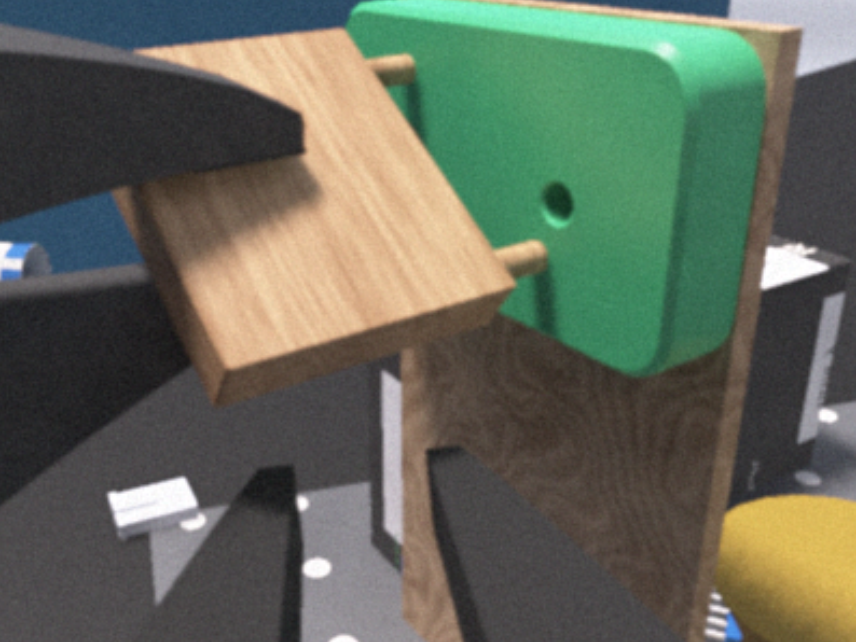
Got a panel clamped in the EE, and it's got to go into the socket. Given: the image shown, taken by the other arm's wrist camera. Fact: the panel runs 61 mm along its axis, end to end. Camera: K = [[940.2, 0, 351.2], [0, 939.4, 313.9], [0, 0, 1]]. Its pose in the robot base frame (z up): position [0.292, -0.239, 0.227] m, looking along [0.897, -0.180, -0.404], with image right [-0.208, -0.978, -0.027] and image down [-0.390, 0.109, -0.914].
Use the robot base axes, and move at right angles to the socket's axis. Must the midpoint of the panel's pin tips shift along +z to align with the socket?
no
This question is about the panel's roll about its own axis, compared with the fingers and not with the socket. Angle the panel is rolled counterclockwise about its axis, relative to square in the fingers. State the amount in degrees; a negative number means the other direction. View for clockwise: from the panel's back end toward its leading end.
-28
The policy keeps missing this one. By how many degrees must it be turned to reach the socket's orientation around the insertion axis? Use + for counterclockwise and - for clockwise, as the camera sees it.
35°
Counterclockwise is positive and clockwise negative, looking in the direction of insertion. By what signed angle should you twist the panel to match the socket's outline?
+35°
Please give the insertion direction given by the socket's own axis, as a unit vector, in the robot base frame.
[0.35, -0.94, 0.00]
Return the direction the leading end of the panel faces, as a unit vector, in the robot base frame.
[0.35, -0.94, 0.00]
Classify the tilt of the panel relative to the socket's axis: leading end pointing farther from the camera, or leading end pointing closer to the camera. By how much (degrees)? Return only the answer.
0°
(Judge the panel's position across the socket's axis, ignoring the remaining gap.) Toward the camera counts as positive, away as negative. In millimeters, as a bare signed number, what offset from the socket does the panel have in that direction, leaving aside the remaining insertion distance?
2.1
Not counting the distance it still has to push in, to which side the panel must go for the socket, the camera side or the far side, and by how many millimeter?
To the far side, 2.1 mm.
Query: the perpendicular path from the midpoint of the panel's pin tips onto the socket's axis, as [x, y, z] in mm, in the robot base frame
[1.0, 0.4, -3.2]
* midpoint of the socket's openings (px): (467, 173)
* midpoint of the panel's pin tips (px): (470, 157)
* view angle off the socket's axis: 53°
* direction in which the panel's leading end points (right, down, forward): [0.84, -0.24, 0.48]
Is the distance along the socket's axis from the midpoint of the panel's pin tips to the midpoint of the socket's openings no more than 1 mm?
yes
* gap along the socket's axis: 0.2 mm
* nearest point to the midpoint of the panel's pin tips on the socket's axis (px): (466, 173)
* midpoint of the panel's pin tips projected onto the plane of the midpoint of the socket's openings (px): (471, 157)
